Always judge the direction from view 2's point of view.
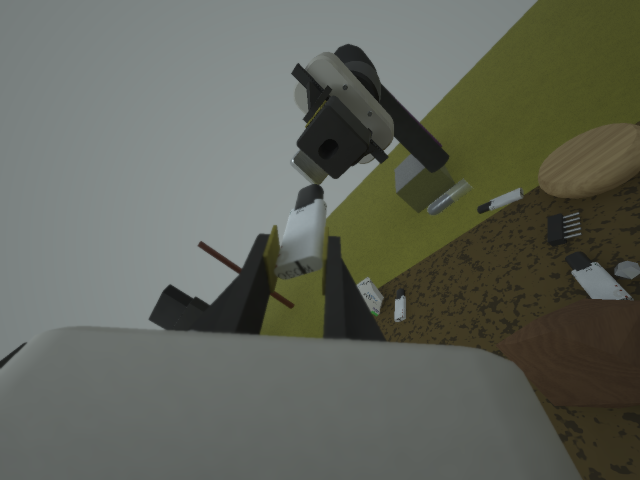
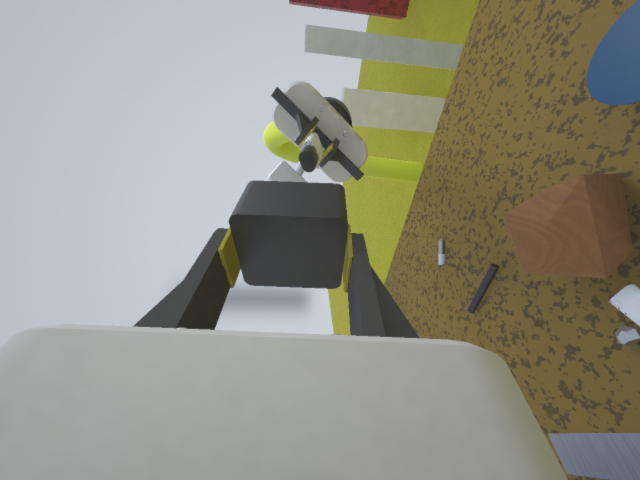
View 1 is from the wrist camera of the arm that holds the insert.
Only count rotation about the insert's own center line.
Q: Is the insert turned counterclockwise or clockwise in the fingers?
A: clockwise
